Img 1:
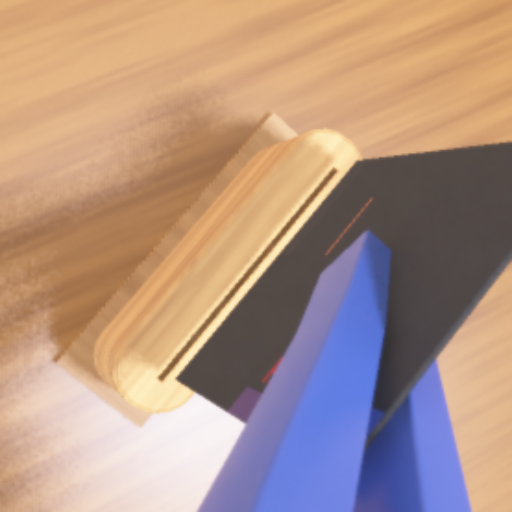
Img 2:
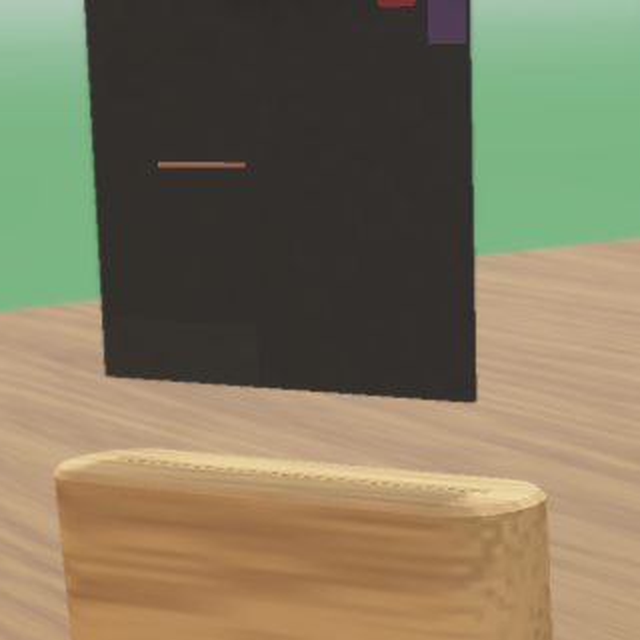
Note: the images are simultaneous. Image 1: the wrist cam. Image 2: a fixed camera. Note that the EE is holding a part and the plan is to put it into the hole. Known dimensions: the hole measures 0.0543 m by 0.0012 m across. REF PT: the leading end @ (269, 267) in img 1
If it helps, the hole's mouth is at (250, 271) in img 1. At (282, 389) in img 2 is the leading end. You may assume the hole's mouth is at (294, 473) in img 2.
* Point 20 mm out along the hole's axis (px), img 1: (276, 271)
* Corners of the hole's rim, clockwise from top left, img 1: (330, 170), (335, 174), (166, 377), (161, 373)
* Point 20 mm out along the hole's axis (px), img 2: (281, 300)
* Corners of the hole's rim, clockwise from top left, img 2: (123, 459), (130, 457), (482, 489), (476, 491)
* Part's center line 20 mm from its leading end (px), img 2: (275, 212)
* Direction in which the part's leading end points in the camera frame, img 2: [0.01, 0.96, 0.27]
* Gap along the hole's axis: 0.0097 m
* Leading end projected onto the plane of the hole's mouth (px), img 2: (288, 471)
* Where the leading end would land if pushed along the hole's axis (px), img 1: (257, 267)
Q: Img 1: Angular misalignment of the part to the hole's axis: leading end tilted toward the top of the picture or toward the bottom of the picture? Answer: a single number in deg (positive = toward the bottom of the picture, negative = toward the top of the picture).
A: -2
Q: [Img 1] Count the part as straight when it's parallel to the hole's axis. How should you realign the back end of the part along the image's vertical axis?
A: Tilt it up
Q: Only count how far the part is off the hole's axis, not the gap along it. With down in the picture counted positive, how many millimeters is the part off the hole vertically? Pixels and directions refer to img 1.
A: -0.7 mm
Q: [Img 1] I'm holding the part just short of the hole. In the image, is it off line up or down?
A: up
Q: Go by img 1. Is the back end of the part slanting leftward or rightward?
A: It slants rightward.
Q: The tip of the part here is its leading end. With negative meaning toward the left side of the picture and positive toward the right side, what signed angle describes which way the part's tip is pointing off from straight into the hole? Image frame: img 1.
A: -2°
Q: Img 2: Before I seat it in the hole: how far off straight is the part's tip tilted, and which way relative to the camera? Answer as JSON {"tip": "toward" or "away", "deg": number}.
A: {"tip": "toward", "deg": 3}
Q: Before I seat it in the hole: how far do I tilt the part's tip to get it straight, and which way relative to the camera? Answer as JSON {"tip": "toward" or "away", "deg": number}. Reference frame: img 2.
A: {"tip": "away", "deg": 3}
